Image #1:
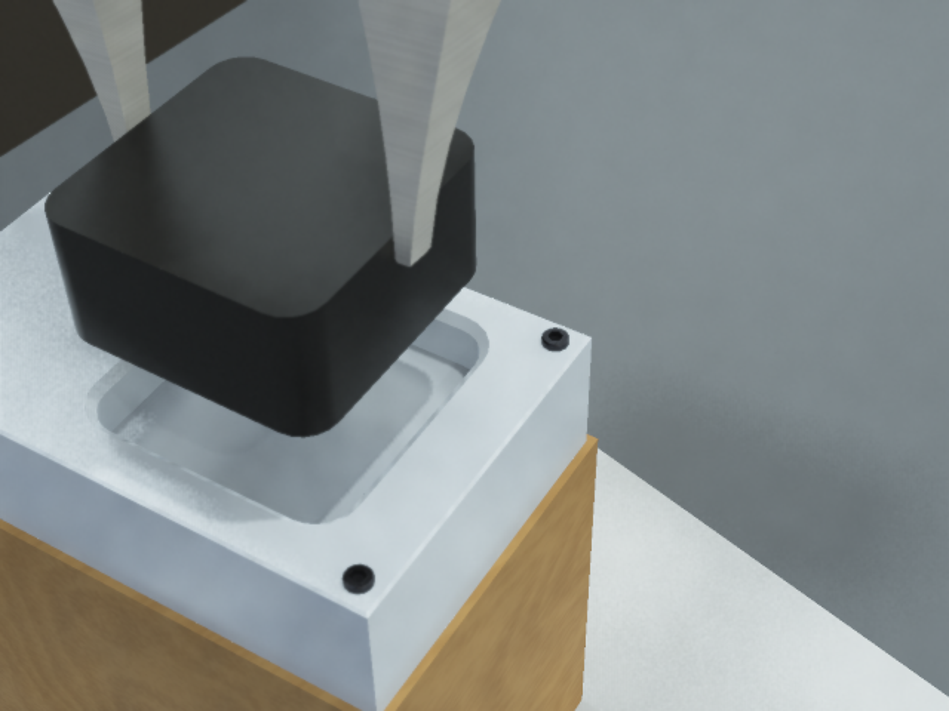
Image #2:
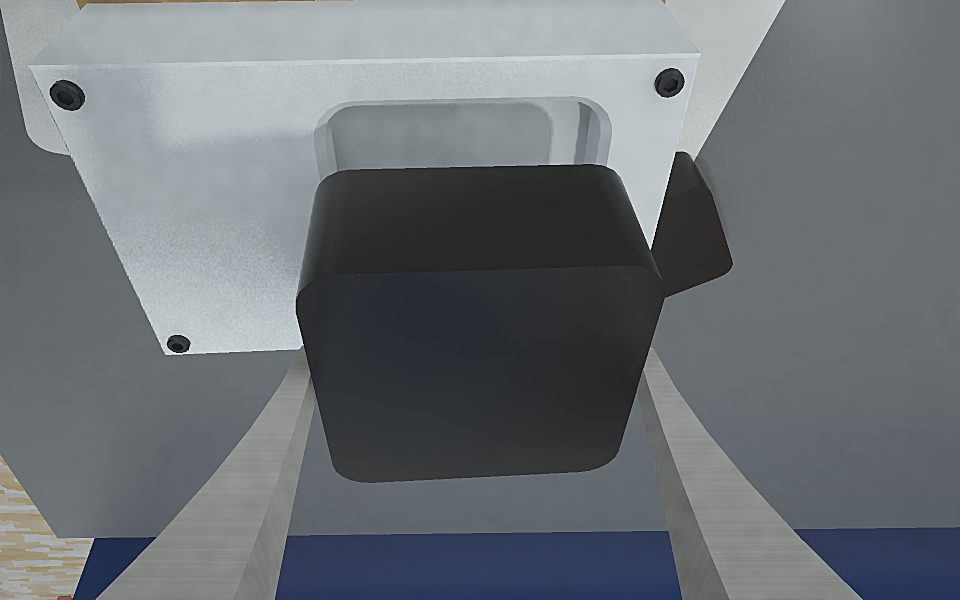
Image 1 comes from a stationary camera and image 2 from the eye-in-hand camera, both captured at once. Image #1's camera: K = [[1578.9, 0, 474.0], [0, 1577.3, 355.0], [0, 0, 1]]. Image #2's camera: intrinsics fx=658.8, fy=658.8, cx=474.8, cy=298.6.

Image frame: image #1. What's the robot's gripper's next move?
It's lined up and straight, so guide it straight in.
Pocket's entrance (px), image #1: (290,372)
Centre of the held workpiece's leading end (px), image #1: (279,293)
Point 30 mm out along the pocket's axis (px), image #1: (275,258)
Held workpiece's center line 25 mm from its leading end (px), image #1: (265,189)
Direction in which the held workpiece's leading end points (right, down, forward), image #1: [0.01, 0.72, 0.70]
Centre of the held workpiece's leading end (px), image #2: (470,285)
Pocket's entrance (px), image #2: (464,223)
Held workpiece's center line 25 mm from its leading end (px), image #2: (478,376)
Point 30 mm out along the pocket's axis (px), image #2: (473,313)
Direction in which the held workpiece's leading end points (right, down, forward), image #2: [-0.07, -0.69, 0.72]
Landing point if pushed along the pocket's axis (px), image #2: (464,224)
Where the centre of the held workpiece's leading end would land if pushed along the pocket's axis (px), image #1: (289,372)
